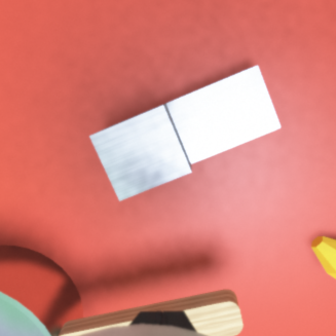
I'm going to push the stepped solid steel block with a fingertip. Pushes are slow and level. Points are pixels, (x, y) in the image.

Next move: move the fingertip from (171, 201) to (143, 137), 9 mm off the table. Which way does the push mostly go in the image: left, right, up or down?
up

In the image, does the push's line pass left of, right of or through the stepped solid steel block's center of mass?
Left of it

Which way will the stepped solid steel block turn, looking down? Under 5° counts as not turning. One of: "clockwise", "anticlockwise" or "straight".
clockwise
